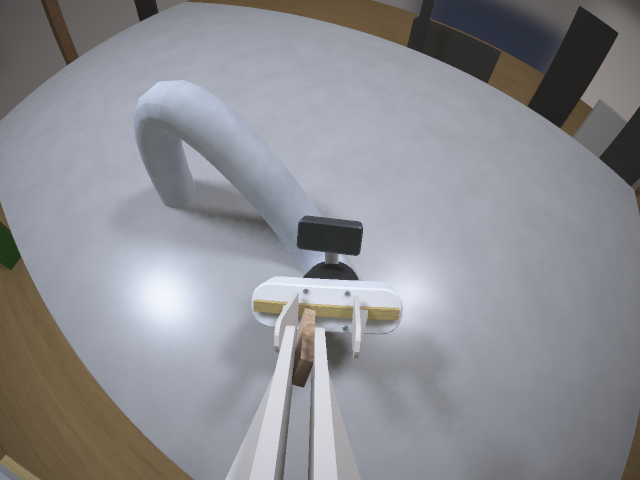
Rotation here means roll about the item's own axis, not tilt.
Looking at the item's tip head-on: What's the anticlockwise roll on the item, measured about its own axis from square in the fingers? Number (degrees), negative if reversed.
13
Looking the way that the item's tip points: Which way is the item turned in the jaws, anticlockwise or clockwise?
clockwise
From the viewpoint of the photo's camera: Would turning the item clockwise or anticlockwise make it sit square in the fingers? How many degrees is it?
13° anticlockwise
